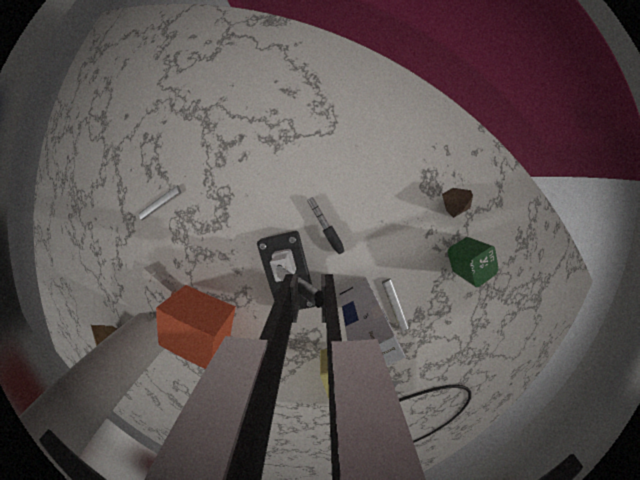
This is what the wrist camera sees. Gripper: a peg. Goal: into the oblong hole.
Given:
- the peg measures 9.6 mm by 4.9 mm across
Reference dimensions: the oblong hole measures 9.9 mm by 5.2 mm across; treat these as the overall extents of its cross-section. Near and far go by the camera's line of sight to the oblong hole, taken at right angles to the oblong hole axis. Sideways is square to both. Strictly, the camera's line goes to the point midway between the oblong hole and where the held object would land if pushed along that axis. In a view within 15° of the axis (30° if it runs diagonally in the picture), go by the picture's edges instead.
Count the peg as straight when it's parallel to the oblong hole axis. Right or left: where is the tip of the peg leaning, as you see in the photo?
left

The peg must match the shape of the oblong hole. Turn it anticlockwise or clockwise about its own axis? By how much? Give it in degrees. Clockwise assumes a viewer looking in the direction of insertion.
12° anticlockwise

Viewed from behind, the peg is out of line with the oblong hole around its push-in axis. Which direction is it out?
Clockwise

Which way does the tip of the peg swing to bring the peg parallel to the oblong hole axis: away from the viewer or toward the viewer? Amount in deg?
20° toward

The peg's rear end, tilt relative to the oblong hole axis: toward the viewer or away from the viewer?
Toward

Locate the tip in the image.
[279, 271]

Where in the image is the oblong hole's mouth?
[280, 270]

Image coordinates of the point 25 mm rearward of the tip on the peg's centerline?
[290, 280]

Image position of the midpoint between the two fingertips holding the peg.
[309, 291]

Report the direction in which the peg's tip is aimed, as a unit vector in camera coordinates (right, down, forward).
[-0.48, -0.04, 0.88]

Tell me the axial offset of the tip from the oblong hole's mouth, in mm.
3.1

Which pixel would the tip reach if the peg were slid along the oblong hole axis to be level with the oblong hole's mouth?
[280, 270]

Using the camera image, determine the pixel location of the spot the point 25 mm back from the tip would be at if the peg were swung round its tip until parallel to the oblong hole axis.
[273, 285]

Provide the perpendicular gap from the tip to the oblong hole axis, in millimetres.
0.1
